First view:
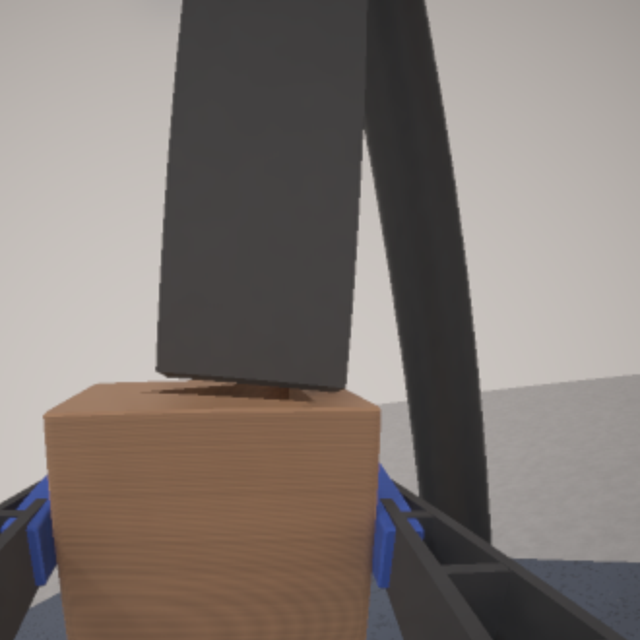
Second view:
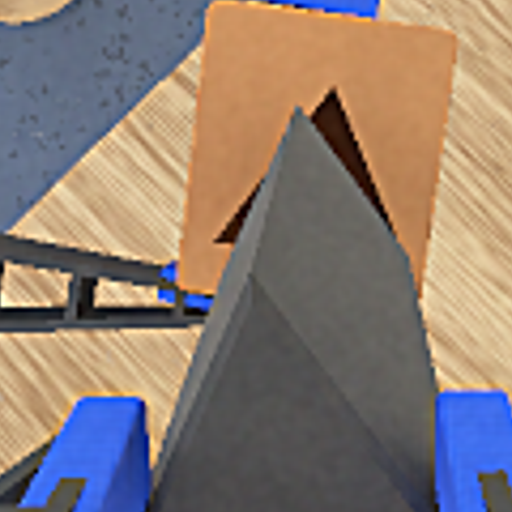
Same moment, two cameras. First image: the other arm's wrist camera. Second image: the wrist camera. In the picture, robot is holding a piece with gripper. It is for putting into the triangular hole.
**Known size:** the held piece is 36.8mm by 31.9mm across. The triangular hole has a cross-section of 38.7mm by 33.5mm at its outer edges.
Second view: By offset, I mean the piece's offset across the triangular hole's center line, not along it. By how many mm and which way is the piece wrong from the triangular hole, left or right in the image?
1.9 mm left

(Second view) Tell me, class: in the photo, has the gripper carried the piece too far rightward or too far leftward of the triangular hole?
It has carried it too far leftward.

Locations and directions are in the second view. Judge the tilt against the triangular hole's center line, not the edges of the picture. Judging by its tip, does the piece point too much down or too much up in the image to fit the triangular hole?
up

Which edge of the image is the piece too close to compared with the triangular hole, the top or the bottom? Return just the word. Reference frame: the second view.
bottom

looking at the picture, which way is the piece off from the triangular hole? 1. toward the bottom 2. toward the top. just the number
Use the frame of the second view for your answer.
1

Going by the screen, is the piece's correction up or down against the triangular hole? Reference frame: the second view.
The correction is up on the screen.

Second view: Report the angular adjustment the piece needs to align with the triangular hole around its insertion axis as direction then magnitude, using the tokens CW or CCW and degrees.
CW 13

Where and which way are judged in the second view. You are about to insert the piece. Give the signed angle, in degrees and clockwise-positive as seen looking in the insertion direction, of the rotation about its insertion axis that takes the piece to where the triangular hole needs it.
+13°

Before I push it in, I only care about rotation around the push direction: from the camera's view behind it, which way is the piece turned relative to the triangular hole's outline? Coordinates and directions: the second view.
Counterclockwise
